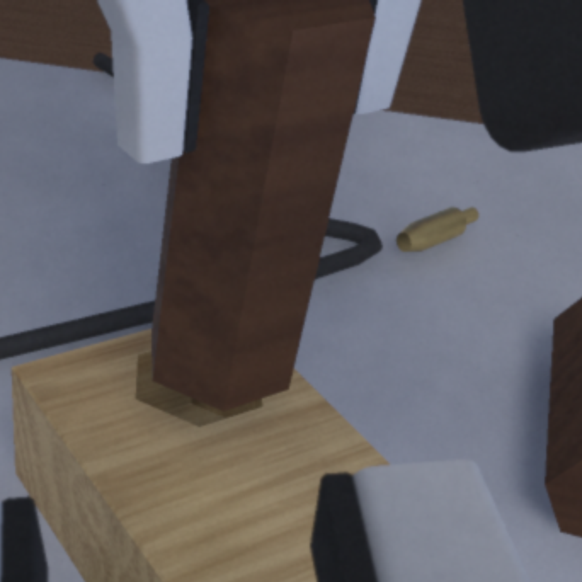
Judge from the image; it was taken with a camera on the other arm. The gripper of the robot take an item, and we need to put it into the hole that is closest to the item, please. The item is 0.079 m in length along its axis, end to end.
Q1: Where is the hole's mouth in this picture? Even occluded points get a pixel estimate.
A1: [198, 380]
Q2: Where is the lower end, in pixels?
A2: [218, 360]
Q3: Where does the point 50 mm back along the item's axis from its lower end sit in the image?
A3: [254, 149]
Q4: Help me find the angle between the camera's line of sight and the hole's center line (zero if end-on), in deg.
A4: 52°
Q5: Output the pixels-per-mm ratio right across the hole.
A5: 4.1
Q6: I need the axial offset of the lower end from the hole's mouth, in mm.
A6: 21.1 mm
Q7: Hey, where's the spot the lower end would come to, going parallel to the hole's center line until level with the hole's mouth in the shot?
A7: [209, 433]
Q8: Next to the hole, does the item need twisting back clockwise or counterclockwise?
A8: clockwise
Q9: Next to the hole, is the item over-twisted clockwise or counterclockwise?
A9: counterclockwise
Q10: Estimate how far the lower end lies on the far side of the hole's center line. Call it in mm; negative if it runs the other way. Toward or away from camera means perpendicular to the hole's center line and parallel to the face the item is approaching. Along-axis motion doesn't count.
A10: -19.4
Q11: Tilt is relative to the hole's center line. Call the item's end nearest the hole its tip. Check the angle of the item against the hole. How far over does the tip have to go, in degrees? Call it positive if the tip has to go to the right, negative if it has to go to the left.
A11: +2°
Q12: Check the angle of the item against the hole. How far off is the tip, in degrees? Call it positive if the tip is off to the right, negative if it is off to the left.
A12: -2°
